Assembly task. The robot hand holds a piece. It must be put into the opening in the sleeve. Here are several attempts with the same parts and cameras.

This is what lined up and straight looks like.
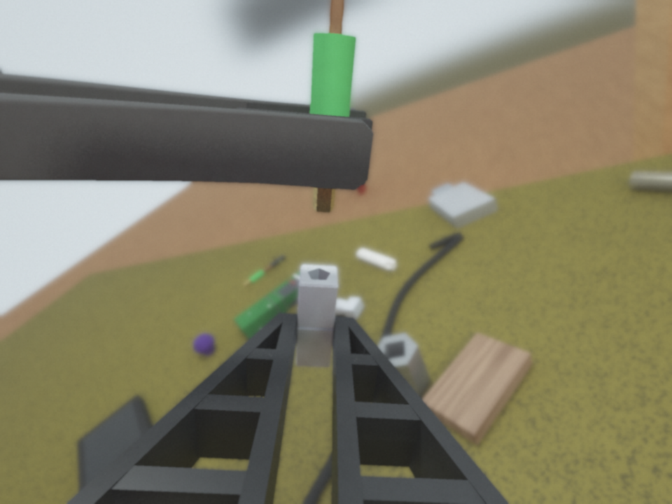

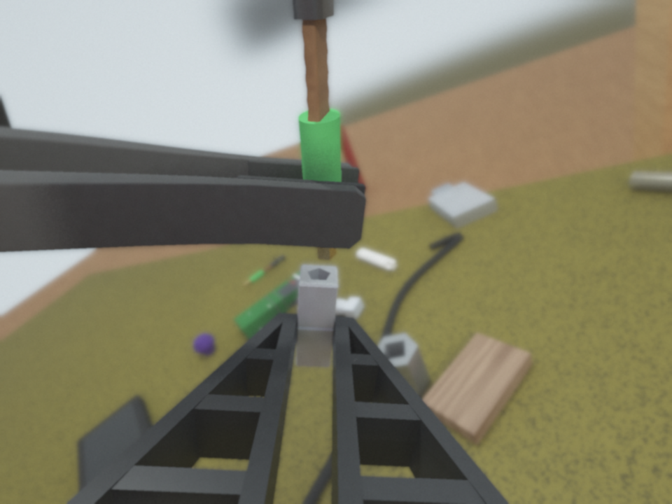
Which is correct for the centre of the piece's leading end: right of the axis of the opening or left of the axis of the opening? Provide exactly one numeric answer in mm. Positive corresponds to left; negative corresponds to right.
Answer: -1.2
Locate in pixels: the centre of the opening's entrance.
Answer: x=318, y=274
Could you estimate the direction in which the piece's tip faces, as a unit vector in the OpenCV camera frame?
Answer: [0.02, 0.80, 0.60]

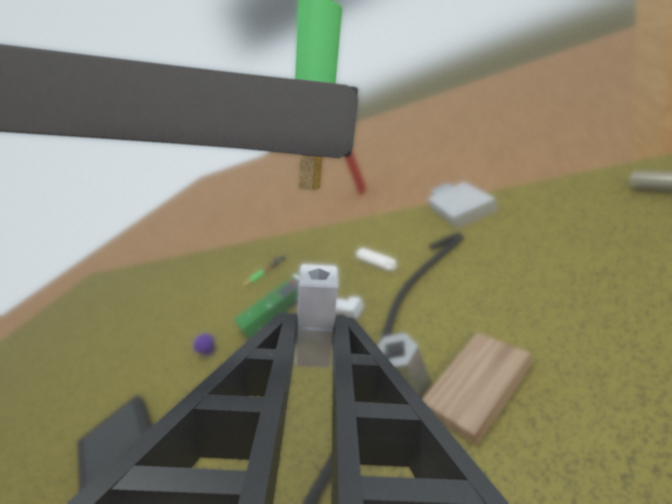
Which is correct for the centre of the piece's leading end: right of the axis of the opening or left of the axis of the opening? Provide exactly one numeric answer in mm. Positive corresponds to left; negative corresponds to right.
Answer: +3.1
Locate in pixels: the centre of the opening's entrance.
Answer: x=318, y=274
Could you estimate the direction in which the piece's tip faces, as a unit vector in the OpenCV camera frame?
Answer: [-0.10, 0.92, 0.39]

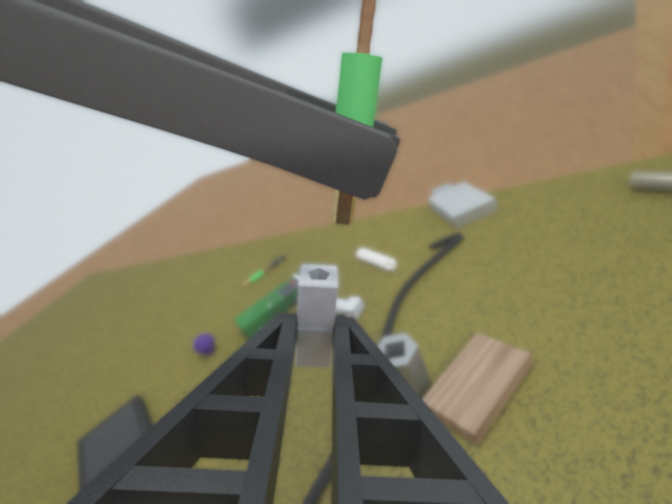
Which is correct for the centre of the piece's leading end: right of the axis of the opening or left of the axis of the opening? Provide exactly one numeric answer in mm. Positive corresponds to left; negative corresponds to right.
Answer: -3.9
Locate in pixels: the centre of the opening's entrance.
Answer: x=318, y=274
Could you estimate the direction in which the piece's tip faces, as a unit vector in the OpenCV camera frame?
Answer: [-0.10, 0.89, 0.44]

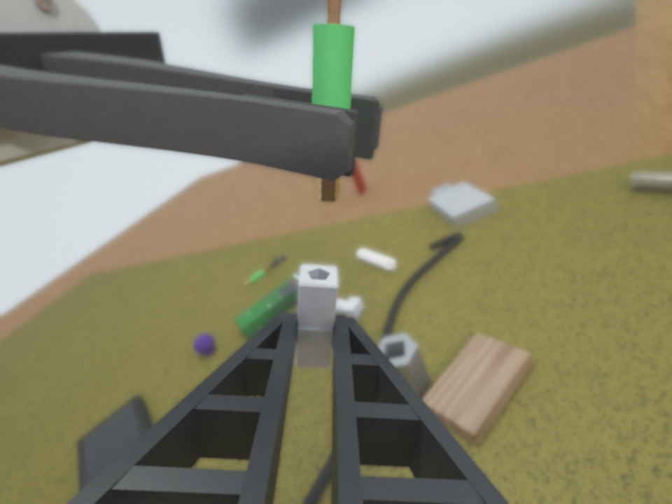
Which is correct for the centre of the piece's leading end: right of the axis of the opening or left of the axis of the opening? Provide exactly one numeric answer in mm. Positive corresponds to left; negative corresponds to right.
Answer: -0.8
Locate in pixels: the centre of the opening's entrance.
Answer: x=318, y=274
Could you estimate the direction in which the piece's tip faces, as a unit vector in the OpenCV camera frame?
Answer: [-0.04, 0.88, 0.48]

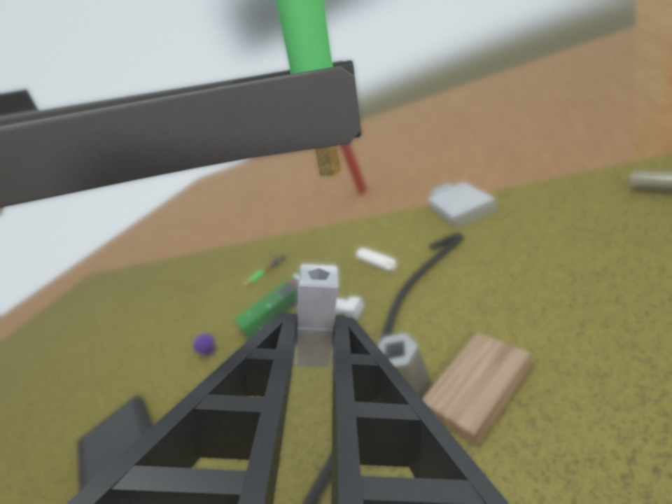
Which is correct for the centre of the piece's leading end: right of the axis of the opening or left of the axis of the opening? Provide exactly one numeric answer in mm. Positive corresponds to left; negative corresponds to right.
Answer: -0.7
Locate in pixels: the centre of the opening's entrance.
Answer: x=318, y=274
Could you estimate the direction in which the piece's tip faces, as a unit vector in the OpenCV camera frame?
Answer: [0.15, 0.84, 0.52]

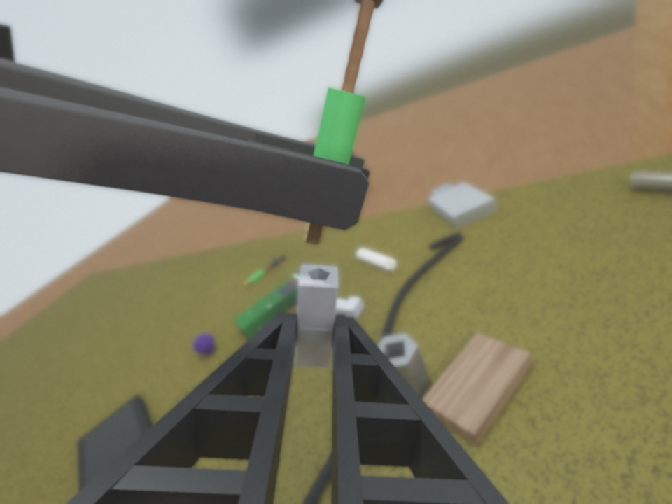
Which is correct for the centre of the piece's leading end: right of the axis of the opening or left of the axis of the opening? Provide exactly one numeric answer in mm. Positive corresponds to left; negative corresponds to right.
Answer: +1.8
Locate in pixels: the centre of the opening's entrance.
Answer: x=318, y=274
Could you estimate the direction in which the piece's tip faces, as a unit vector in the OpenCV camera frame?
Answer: [-0.24, 0.88, 0.42]

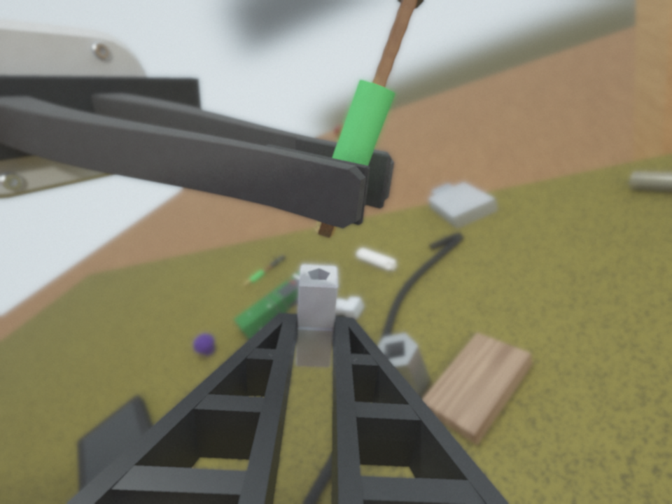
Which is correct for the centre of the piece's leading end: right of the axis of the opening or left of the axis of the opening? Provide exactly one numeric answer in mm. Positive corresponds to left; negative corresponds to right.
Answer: -0.4
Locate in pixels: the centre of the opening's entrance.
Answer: x=318, y=274
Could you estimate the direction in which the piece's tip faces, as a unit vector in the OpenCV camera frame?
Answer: [-0.34, 0.86, 0.38]
